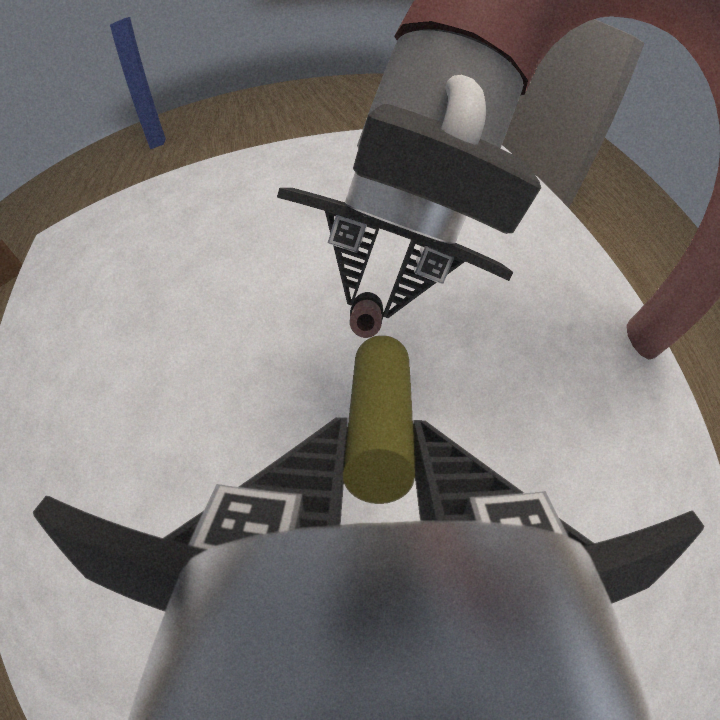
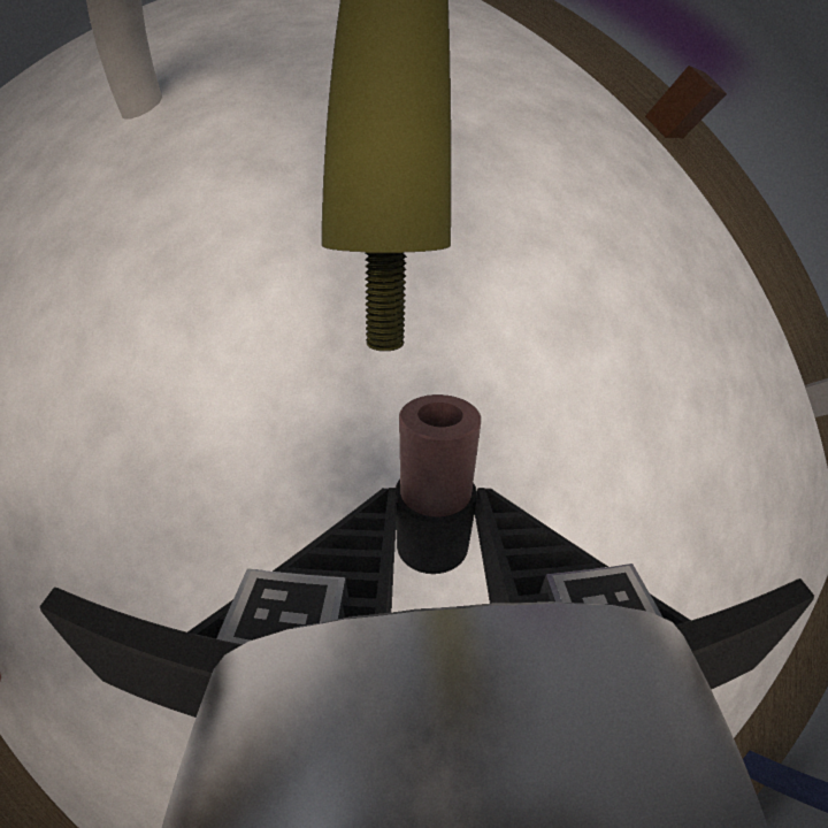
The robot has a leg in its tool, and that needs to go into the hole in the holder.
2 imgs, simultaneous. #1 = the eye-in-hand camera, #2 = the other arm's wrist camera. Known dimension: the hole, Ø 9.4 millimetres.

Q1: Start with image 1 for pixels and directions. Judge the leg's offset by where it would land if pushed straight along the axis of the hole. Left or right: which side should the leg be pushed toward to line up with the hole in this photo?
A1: left
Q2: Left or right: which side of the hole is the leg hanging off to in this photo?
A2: right
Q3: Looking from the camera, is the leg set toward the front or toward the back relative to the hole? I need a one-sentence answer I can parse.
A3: It is set toward the back.
